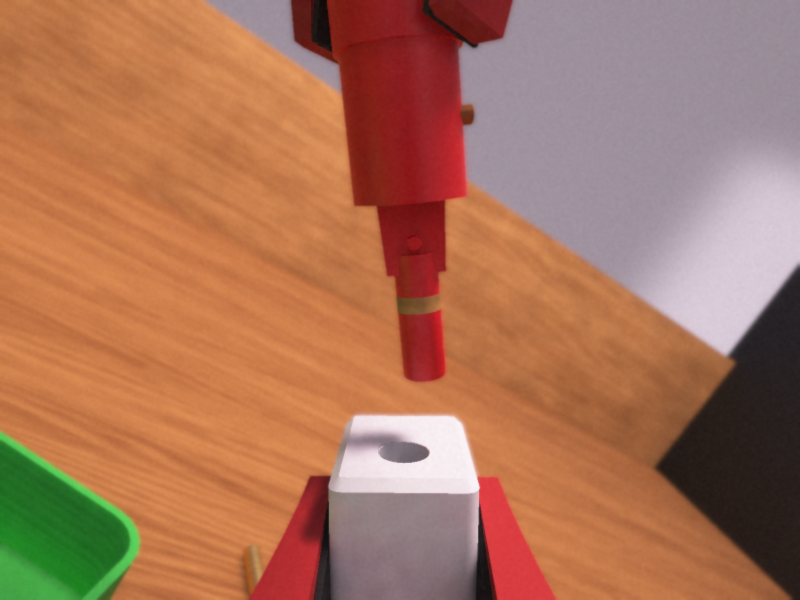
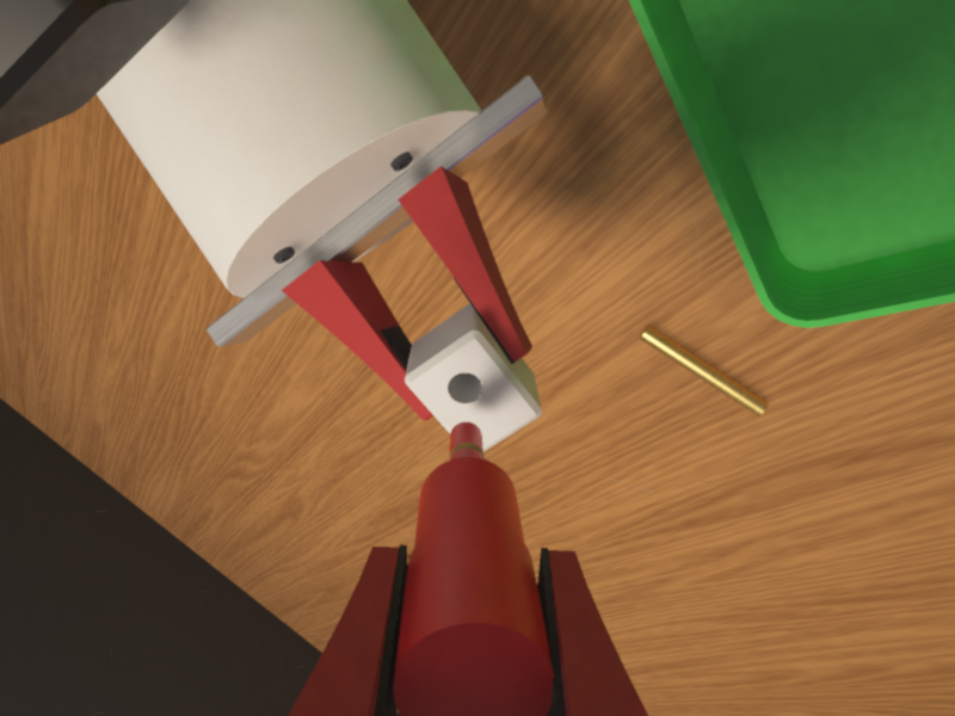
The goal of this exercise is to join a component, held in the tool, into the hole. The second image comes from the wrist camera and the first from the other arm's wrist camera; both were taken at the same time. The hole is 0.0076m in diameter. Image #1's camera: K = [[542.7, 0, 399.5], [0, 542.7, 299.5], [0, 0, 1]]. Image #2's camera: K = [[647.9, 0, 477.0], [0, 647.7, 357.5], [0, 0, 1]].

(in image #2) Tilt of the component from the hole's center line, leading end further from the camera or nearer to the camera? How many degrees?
7° further
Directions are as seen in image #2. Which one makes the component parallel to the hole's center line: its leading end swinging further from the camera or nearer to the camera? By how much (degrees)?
7° nearer
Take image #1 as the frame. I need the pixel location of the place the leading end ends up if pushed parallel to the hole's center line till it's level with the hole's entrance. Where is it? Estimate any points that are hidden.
[423, 439]
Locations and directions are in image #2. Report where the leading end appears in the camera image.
[465, 435]
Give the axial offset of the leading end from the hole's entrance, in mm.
10.7
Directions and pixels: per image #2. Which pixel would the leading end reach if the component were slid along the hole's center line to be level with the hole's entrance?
[466, 410]
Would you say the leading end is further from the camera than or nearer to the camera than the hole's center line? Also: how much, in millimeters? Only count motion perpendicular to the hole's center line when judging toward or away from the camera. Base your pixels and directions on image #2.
5.6 mm further
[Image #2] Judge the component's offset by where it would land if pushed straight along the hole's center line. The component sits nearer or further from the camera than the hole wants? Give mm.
Further, 5.6 mm.
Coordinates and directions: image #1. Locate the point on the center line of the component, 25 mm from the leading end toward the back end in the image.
[411, 213]
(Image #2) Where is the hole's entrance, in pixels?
[465, 388]
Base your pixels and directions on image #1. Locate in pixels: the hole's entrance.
[404, 451]
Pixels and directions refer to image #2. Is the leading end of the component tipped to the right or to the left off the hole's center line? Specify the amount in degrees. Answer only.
1° left
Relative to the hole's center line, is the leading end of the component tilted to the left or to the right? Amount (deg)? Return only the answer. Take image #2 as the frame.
1° left
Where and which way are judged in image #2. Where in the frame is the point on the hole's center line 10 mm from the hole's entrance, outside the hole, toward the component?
[464, 410]
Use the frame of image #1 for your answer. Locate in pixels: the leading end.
[424, 374]
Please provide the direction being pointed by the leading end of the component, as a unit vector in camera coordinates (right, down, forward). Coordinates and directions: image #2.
[-0.03, -0.30, 0.95]
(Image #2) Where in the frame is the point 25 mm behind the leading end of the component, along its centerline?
[467, 495]
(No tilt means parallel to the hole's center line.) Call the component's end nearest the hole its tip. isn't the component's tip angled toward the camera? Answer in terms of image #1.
no
